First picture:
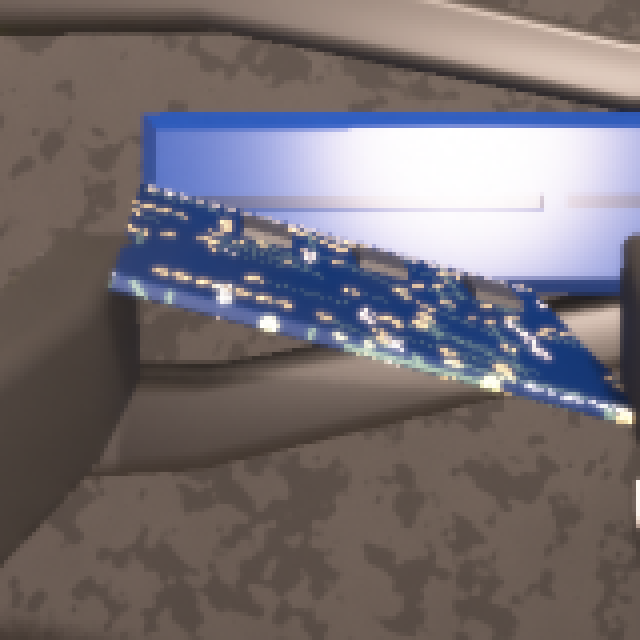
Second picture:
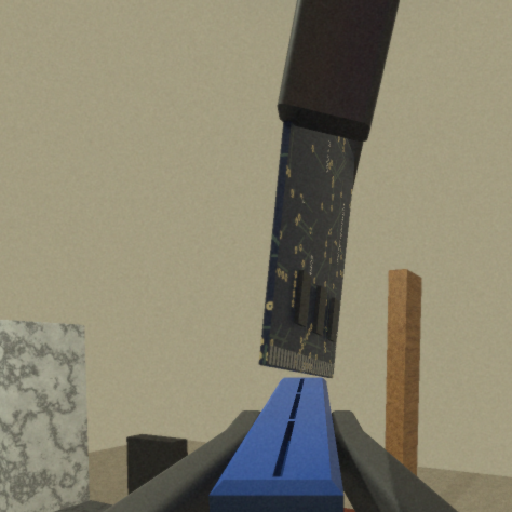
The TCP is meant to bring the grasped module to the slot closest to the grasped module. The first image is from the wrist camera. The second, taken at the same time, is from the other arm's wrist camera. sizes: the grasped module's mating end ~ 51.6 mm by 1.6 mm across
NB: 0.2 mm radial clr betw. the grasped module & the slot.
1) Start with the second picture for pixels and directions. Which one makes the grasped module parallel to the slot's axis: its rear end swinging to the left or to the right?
left
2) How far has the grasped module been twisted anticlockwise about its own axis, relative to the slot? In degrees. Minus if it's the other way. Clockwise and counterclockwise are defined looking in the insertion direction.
-16
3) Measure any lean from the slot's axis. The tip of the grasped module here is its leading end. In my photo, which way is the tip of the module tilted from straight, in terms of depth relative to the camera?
Toward the camera
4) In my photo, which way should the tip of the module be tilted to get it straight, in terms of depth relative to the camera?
Away from the camera
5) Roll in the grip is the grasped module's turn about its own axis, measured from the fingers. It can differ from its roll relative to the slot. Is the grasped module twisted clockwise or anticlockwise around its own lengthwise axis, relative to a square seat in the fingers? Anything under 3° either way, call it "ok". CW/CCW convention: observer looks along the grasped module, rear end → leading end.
clockwise
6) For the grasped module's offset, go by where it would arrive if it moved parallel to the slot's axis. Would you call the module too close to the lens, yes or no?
Yes
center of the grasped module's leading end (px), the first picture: (336, 242)
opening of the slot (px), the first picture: (355, 202)
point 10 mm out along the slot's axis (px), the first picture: (350, 205)
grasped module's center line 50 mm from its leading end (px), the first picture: (372, 323)
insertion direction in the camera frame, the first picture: [0.02, 0.03, 1.00]
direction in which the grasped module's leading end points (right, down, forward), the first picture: [-0.11, -0.08, 0.99]
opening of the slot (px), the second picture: (286, 443)
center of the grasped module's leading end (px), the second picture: (303, 373)
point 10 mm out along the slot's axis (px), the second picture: (285, 402)
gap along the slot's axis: 1.74 cm
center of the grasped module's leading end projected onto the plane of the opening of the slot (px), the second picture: (304, 444)
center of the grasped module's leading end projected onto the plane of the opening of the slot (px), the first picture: (345, 235)
